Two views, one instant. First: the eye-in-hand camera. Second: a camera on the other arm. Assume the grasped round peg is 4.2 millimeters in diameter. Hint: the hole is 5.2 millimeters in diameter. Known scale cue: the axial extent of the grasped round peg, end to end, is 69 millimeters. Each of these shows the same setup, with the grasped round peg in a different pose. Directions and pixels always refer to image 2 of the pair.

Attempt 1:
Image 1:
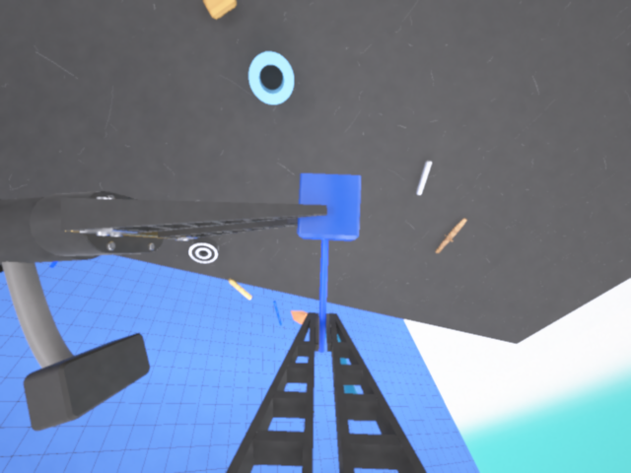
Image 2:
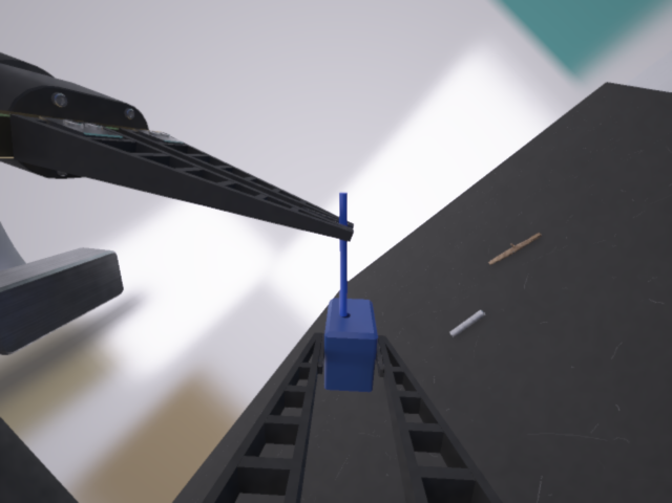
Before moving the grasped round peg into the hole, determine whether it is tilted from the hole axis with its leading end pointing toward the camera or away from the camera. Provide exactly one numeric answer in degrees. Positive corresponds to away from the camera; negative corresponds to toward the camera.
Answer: -1

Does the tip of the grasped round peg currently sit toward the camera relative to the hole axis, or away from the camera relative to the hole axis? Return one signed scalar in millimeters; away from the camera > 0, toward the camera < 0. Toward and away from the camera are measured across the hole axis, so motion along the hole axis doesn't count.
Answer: +0.1

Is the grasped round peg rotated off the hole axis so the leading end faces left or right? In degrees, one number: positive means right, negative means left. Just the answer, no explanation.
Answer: +2

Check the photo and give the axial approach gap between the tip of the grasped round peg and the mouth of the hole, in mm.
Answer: 0.2

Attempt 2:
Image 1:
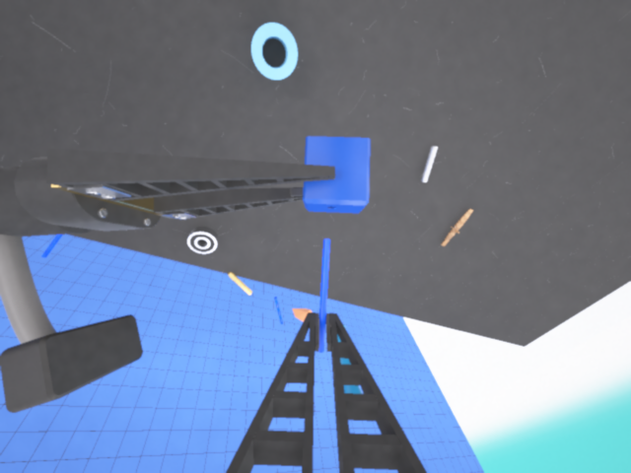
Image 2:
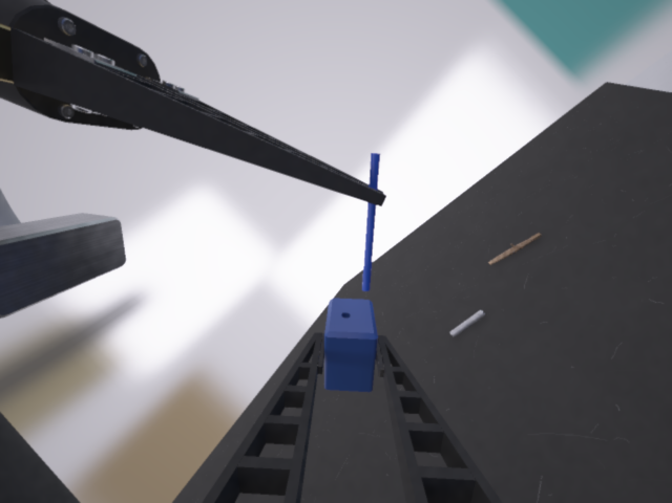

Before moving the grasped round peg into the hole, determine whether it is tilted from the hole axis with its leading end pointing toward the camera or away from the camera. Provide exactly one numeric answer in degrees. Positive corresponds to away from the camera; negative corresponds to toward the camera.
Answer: +1

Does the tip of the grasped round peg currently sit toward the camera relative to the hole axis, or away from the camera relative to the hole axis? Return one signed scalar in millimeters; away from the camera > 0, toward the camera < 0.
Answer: -1.5

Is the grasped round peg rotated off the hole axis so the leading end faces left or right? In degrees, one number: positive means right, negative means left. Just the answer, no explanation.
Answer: 0

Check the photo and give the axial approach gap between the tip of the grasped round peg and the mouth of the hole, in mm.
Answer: 18.3

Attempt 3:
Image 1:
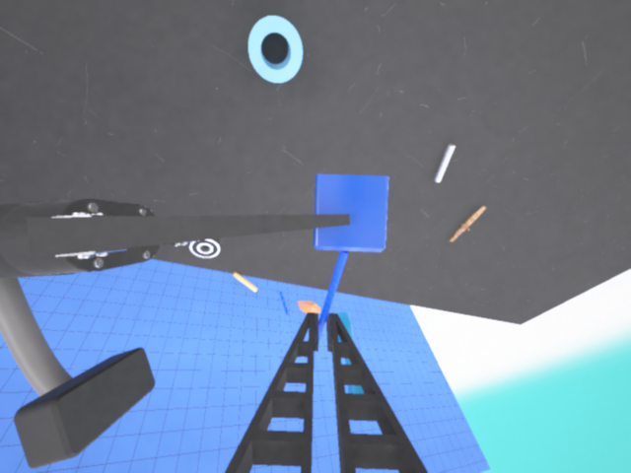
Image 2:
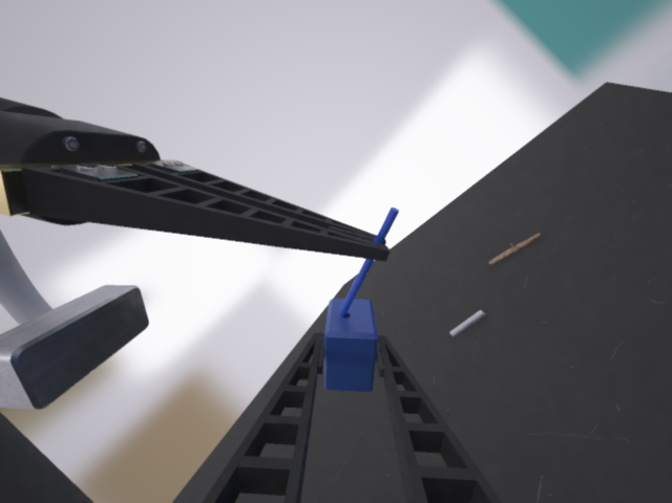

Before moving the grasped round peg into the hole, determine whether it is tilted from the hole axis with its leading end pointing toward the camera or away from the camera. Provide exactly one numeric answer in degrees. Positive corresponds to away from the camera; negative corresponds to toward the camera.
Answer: +13

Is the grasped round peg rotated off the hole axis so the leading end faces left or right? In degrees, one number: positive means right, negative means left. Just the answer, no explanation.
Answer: -18

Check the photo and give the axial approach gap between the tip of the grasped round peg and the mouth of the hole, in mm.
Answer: 0.9
